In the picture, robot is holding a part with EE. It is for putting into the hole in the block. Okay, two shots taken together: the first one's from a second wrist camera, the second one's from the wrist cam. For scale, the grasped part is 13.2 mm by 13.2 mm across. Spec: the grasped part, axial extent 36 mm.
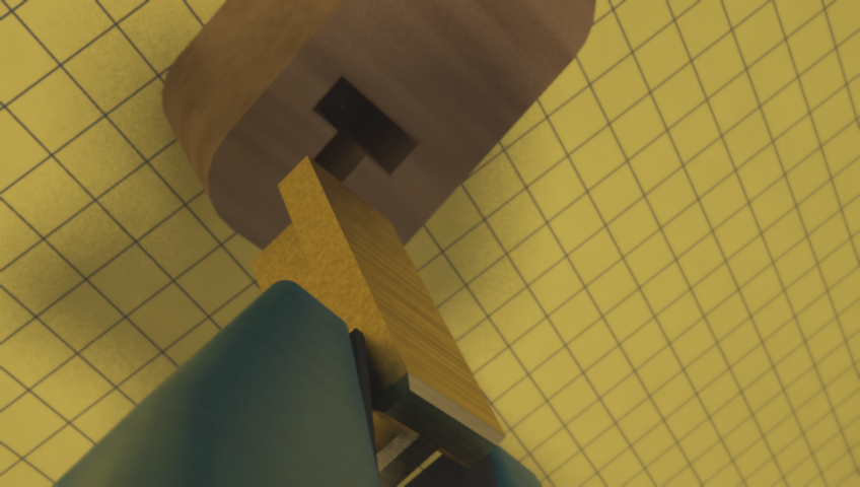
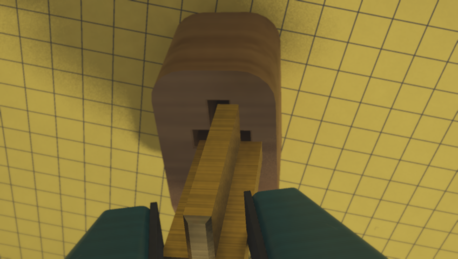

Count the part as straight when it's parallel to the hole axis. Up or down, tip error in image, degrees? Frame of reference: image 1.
Up 5°
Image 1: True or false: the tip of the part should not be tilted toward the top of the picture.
True
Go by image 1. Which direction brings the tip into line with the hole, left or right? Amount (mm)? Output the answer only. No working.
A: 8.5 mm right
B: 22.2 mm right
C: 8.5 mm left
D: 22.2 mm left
A
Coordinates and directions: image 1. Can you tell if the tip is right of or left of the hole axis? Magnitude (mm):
8.5 mm left
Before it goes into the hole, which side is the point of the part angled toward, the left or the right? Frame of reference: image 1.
It's angled toward the right.
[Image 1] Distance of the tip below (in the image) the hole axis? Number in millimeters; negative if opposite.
+2.2
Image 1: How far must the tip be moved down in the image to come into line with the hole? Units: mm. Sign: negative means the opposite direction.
-2.2
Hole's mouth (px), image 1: (344, 155)
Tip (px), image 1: (305, 227)
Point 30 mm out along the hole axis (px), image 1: (446, 275)
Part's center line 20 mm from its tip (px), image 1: (353, 341)
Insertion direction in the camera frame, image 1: [-0.40, -0.45, 0.80]
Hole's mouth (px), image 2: (220, 125)
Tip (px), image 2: (230, 130)
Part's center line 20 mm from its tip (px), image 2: (215, 188)
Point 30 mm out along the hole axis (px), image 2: (200, 220)
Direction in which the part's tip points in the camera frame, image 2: [0.13, -0.52, 0.85]
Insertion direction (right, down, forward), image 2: [0.11, -0.62, 0.78]
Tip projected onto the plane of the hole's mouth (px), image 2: (236, 98)
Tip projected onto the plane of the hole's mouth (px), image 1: (276, 184)
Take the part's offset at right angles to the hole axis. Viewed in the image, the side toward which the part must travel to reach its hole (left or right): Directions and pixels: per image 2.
Left
